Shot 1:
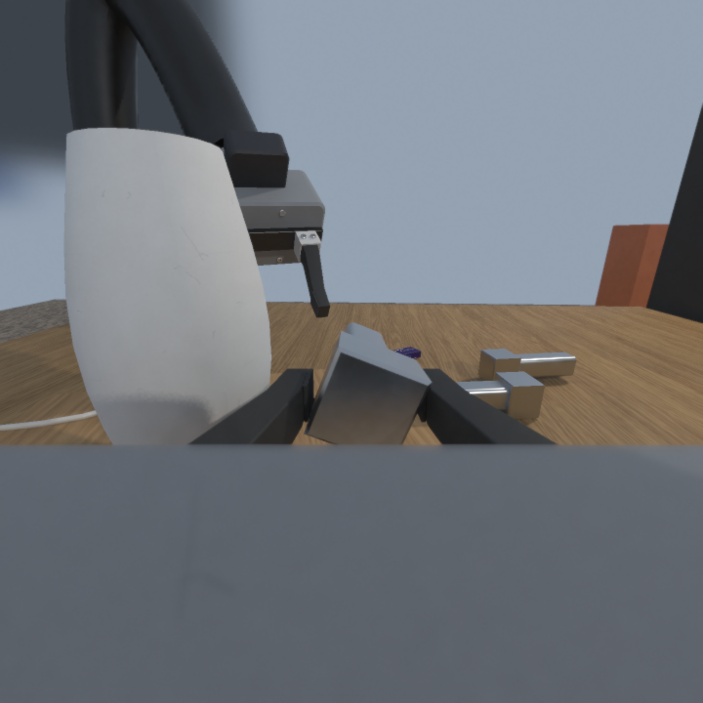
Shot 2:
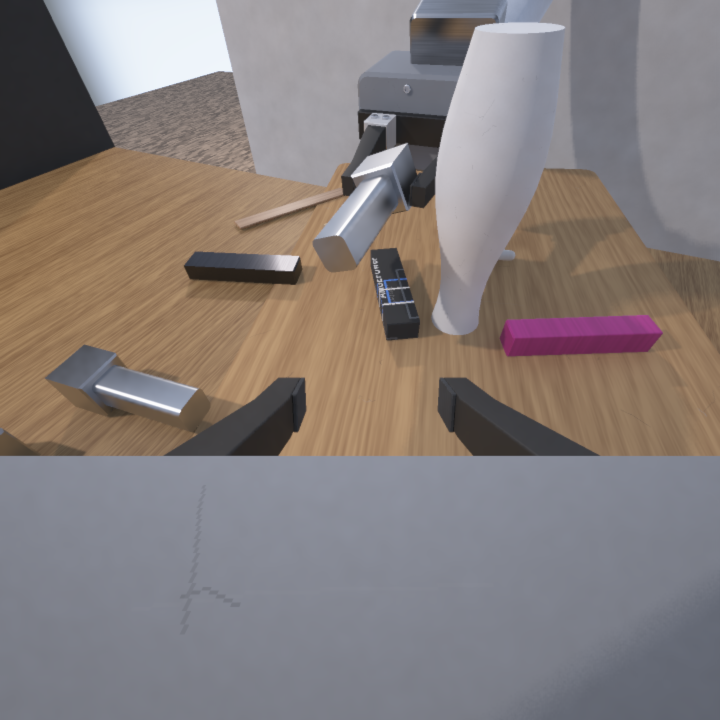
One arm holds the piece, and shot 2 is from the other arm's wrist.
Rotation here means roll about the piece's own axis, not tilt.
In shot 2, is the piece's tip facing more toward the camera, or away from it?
Toward
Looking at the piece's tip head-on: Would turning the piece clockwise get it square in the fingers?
Yes
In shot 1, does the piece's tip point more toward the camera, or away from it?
Away
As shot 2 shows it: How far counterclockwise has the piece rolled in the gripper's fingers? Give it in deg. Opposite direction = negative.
22
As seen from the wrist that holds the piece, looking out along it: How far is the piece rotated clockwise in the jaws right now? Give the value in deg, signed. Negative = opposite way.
22
